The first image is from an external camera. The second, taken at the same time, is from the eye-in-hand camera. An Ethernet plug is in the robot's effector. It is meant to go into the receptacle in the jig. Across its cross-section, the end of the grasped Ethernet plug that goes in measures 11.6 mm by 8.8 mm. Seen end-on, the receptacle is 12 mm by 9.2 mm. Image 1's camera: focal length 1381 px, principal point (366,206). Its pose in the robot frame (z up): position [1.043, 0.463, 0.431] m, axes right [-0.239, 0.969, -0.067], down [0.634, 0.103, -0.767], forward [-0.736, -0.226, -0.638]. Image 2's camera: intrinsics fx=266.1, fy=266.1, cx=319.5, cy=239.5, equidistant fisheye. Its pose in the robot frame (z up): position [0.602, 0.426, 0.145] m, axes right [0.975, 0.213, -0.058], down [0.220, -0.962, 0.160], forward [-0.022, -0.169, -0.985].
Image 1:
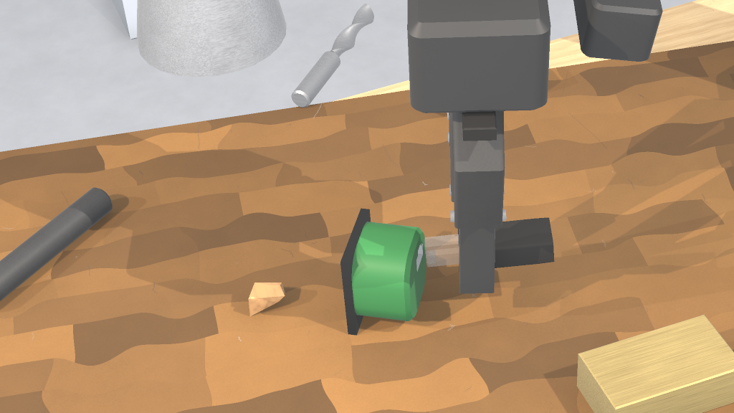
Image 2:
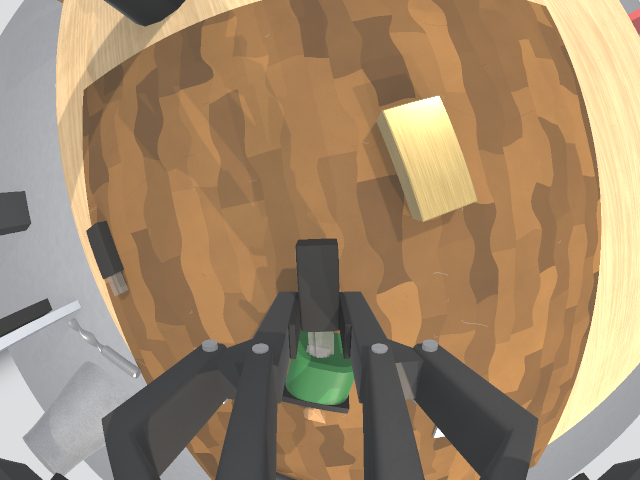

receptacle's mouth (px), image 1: (419,257)
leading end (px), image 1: (425,252)
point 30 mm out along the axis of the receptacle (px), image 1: (488,265)
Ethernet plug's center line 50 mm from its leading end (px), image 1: (542,240)
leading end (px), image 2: (321,351)
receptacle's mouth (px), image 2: (318,350)
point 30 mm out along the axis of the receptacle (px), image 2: (332,298)
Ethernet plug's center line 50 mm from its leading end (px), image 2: (317,251)
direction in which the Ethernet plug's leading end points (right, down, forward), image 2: [0.04, 0.98, 0.22]
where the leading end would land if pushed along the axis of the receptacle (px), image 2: (320,356)
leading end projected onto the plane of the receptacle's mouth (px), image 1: (418,251)

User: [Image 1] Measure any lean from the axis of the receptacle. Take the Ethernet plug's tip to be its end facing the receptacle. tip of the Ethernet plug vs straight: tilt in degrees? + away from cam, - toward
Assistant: -8°

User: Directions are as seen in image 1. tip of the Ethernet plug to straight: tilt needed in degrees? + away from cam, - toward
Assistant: +8°

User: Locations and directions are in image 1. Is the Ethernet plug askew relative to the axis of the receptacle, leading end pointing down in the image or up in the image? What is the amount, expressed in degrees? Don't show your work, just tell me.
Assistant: down, 12°

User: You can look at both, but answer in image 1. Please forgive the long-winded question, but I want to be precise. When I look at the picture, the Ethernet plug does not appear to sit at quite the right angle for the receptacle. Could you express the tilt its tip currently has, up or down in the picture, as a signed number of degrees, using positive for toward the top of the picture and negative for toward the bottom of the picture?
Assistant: -12°

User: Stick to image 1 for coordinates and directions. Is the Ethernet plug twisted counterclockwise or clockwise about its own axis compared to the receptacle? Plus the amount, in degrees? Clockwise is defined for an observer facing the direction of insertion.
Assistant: counterclockwise, 3°

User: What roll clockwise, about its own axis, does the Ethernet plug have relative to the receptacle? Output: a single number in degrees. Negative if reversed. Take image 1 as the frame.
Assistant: -3

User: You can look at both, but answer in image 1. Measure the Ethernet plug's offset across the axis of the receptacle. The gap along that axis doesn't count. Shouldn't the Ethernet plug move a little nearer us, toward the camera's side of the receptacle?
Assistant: No

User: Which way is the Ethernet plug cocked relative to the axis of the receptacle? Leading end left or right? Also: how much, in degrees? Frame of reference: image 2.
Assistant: right, 14°

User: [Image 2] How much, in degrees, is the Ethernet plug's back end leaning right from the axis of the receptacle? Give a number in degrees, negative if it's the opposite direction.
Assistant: -14

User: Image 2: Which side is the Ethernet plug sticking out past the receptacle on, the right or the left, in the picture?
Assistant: right
